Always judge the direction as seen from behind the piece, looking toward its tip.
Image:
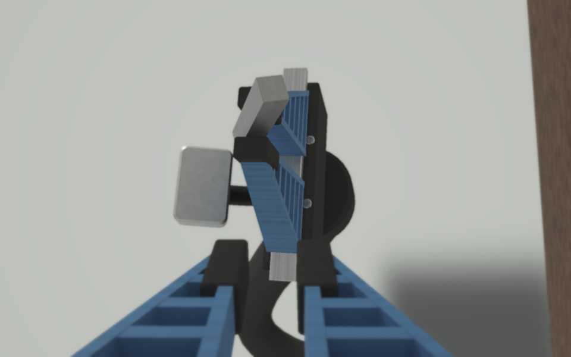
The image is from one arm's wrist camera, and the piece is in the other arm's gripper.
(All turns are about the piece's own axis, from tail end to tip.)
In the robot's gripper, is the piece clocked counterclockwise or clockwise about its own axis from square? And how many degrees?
18° clockwise

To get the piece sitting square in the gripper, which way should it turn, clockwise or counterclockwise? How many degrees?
18° counterclockwise
